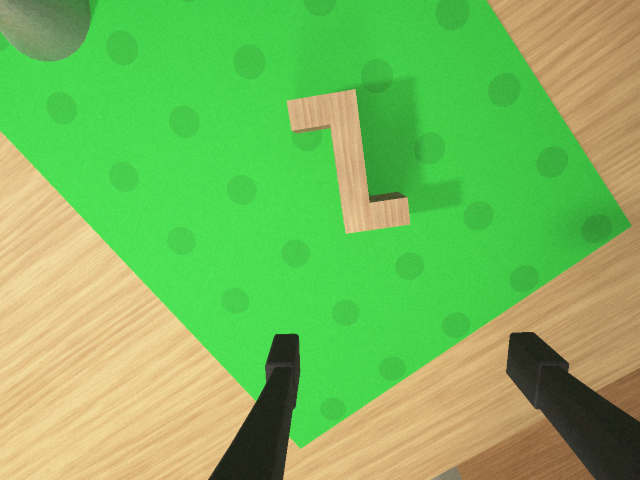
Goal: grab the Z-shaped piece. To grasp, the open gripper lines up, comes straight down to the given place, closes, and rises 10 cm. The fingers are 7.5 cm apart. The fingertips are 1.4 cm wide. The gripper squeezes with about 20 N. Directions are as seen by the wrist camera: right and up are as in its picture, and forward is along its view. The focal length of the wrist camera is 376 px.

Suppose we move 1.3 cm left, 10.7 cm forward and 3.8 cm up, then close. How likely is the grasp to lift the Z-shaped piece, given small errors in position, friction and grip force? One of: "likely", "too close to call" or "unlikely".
unlikely

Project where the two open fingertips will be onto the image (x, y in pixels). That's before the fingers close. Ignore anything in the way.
[288, 245] and [404, 243]

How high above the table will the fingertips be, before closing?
1.0 cm
